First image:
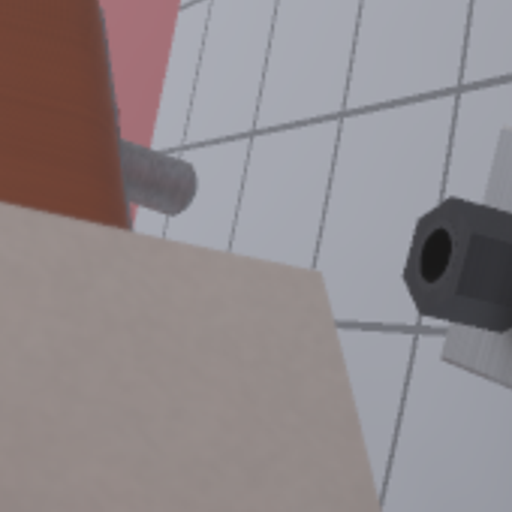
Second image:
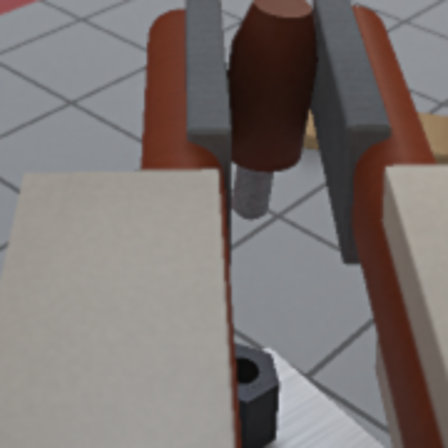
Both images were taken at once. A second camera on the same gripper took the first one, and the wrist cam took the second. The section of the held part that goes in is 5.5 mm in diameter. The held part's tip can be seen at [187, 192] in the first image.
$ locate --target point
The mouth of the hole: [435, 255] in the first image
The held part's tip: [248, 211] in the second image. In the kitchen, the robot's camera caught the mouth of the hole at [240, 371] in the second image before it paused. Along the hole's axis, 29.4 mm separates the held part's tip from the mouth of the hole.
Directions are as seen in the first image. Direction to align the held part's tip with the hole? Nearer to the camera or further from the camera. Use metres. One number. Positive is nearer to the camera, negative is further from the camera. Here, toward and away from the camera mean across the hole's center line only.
-0.0001
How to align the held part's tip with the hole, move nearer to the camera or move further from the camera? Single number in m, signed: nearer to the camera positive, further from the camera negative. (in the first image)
-0.0001
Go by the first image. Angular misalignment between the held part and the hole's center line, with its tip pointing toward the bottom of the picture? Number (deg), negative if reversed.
4
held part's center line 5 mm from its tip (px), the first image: [142, 176]
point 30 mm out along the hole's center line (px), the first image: [181, 190]
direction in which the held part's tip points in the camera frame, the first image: [0.91, 0.33, 0.25]
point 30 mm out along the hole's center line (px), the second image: [248, 208]
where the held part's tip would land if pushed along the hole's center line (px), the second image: [240, 371]
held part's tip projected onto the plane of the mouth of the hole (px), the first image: [436, 256]
